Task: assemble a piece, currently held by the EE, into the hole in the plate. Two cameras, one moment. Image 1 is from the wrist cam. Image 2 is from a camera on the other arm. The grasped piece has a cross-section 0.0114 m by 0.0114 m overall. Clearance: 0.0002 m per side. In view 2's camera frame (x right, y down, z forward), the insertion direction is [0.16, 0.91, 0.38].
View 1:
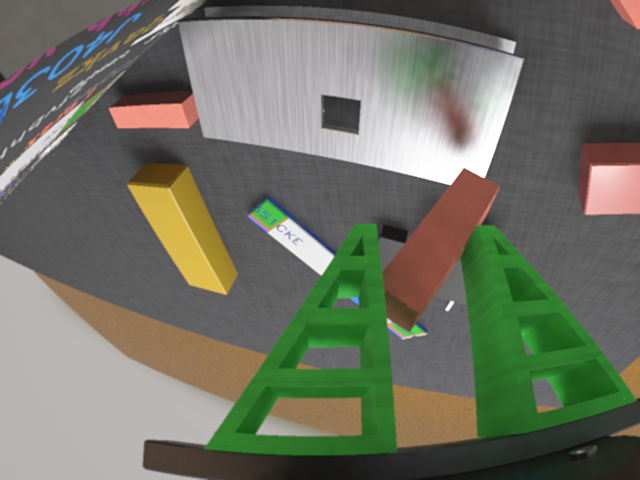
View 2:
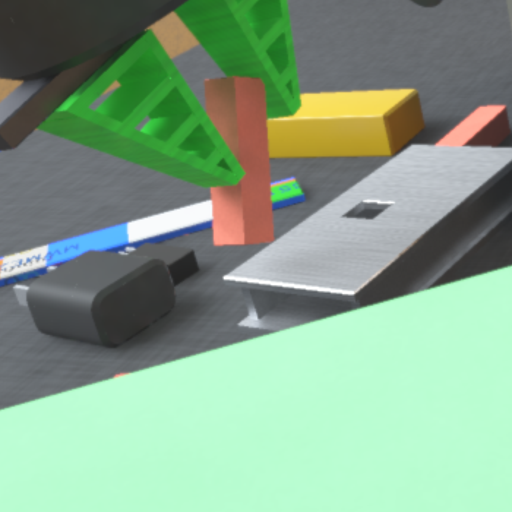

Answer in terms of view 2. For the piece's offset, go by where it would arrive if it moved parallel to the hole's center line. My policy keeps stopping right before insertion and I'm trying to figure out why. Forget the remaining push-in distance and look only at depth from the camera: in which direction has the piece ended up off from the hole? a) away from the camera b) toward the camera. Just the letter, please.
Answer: b

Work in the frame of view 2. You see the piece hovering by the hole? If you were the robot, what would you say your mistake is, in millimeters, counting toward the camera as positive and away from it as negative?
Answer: +25.3 mm

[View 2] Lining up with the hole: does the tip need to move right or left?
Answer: Right

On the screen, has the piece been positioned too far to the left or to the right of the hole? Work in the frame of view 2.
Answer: It has been positioned too far to the left.

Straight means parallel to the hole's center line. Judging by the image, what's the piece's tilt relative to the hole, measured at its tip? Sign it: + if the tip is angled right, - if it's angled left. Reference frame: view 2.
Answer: -11°

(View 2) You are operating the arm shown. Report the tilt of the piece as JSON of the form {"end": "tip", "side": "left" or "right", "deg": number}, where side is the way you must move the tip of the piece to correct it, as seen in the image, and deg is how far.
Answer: {"end": "tip", "side": "right", "deg": 11}

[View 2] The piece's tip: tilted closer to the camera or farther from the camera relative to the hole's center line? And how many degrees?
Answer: 19 deg closer

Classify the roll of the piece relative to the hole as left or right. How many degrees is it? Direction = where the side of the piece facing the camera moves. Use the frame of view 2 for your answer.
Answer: 0 deg
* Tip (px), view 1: (476, 190)
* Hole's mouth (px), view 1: (340, 114)
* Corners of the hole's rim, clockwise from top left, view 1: (320, 94), (360, 100), (358, 134), (321, 128)
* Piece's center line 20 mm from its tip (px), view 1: (446, 234)
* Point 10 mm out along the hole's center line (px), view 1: (330, 131)
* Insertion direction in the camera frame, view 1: [0.32, -0.74, 0.59]
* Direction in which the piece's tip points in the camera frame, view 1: [0.64, -0.65, 0.41]
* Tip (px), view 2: (244, 243)
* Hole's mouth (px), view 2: (367, 209)
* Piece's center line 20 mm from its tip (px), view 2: (240, 171)
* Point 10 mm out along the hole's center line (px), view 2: (360, 179)
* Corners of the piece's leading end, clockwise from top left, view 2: (214, 245), (244, 241), (274, 241), (244, 245)
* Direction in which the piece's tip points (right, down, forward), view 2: [0.06, 1.00, 0.02]
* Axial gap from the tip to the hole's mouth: 0.95 cm
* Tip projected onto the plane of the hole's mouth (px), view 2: (253, 273)
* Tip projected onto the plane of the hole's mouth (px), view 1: (476, 170)
